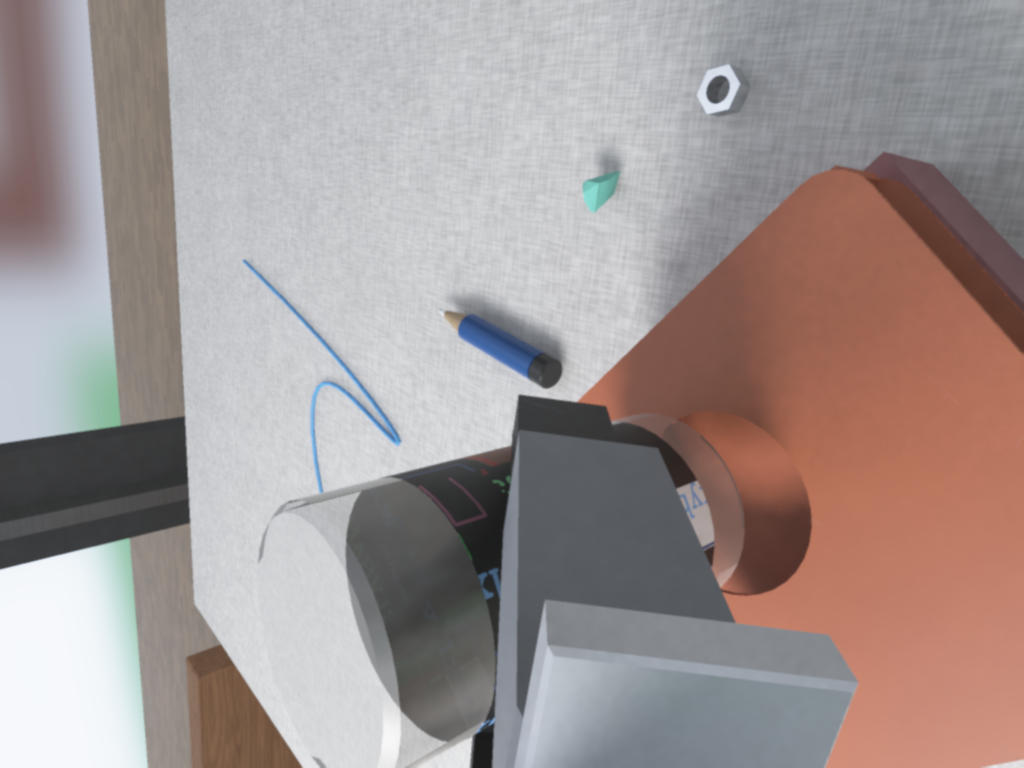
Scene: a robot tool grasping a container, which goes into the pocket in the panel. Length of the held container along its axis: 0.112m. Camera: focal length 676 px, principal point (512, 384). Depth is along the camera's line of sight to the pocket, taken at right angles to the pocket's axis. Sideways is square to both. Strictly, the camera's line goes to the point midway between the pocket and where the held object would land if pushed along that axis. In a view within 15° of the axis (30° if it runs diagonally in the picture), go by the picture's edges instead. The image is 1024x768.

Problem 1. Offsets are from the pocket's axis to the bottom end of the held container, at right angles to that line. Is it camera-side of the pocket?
No.
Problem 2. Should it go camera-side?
Yes.
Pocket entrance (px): (719, 503)
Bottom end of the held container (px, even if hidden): (661, 505)
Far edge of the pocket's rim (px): (654, 529)
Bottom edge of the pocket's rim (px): (763, 593)
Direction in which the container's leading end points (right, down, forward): [0.74, -0.13, 0.66]
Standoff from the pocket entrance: 17.7 mm
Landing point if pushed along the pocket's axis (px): (695, 491)
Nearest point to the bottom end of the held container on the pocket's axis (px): (686, 517)
